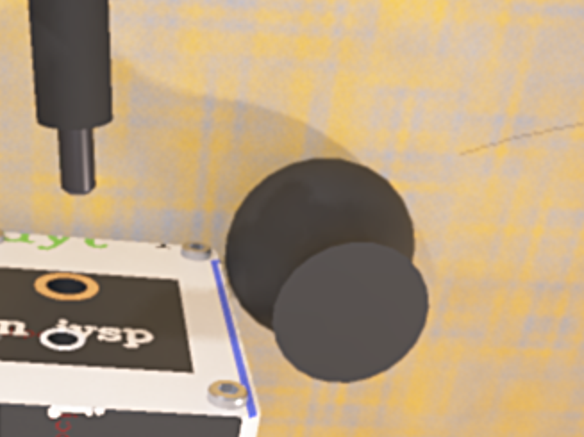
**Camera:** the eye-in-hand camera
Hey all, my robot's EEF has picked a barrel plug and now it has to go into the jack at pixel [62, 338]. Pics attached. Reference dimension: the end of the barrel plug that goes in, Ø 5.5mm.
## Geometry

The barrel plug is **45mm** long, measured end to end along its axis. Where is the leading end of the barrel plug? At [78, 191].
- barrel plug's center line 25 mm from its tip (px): [69, 19]
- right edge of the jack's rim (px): [78, 339]
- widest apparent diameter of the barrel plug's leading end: 25 px
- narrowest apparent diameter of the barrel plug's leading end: 8 px
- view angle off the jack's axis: 62°
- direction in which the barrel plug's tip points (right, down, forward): [0.01, 0.85, 0.52]

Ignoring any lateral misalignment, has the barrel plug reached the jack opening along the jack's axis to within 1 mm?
no
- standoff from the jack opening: 32 mm
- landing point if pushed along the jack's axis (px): [68, 369]
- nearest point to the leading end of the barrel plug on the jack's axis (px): [71, 168]

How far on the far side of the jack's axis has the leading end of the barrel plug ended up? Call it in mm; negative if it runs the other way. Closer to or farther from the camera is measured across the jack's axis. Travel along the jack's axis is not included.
-11

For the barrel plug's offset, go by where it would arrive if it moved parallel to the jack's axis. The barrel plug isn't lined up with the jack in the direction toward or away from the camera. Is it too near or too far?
Too near

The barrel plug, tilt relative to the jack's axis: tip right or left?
right

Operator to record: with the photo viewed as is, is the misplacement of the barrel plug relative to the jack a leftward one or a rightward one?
Rightward

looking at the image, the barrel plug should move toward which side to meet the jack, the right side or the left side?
the left side
